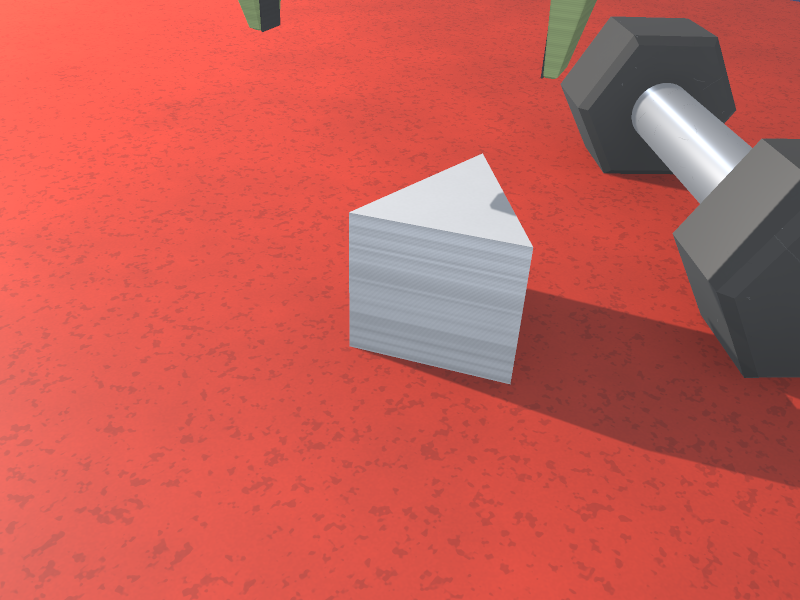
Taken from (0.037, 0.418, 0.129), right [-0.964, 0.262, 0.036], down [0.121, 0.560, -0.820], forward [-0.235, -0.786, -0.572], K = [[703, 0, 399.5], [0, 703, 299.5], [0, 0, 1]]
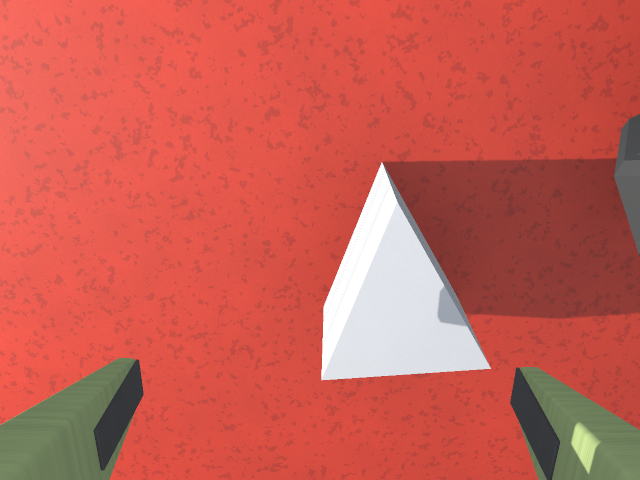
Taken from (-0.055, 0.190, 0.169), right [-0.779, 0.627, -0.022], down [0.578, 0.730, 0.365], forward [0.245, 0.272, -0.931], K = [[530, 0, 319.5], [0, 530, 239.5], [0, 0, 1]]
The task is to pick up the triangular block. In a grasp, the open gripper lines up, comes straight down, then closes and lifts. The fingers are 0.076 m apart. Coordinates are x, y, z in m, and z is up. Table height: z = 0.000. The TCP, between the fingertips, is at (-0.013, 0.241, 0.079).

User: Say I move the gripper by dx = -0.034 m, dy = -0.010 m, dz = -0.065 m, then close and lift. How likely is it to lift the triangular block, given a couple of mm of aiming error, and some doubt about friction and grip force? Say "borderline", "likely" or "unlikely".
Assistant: borderline

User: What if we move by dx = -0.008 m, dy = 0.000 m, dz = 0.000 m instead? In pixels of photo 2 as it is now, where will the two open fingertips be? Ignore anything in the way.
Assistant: (170, 355) and (549, 363)

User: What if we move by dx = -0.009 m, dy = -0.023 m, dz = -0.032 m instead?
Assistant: (142, 217) and (452, 223)

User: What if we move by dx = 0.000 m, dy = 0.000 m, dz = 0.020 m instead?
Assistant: (102, 447) and (550, 458)

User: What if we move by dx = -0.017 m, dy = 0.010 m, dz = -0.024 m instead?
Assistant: (251, 310) and (562, 316)

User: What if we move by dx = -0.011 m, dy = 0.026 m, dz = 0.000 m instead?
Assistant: (262, 430) and (620, 439)

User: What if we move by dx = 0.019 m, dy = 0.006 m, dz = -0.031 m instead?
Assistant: (147, 359) and (427, 365)
